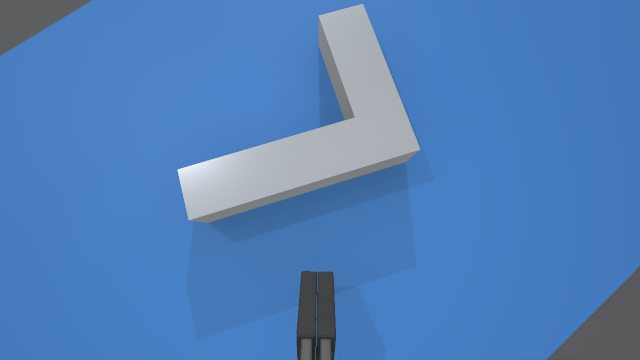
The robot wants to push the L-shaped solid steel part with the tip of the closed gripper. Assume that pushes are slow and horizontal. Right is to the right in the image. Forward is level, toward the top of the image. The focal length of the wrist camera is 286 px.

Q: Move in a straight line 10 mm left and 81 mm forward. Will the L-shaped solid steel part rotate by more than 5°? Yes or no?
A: Yes

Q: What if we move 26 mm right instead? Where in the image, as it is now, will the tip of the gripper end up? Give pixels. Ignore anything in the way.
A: (374, 284)

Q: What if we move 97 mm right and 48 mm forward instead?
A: (519, 178)

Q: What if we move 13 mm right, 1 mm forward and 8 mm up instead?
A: (347, 284)

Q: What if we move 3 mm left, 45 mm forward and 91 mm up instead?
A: (295, 86)
